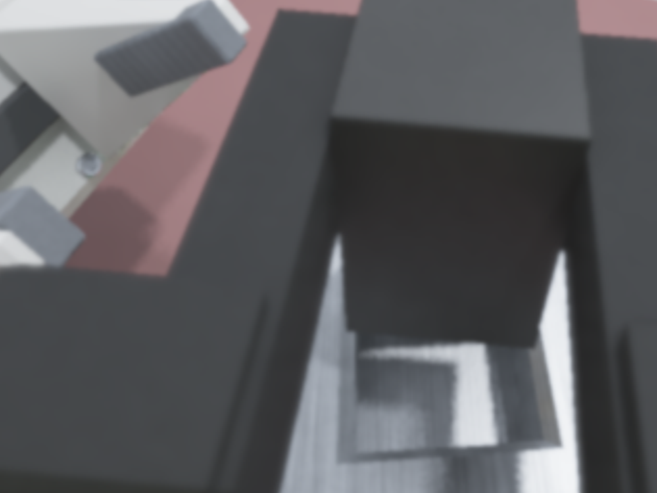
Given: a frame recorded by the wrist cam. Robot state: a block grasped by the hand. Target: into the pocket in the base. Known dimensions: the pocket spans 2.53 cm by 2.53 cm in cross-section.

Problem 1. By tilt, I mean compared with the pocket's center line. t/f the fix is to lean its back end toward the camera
false
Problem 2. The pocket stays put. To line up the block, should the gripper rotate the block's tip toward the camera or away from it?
Rotate the tip 1.7° toward the camera.
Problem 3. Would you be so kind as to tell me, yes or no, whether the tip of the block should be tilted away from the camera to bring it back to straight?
No
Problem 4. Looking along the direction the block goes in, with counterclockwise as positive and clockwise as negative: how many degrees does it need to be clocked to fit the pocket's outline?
8.5°
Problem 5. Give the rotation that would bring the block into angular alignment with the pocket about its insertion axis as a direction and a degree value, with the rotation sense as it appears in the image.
anticlockwise 8.5 deg
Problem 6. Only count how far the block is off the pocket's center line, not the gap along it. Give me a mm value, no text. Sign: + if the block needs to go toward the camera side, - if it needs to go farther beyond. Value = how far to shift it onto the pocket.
5.3
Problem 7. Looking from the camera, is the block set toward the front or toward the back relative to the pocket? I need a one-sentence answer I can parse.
It is set toward the back.
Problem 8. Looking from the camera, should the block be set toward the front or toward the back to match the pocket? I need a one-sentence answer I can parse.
It should be set toward the front.
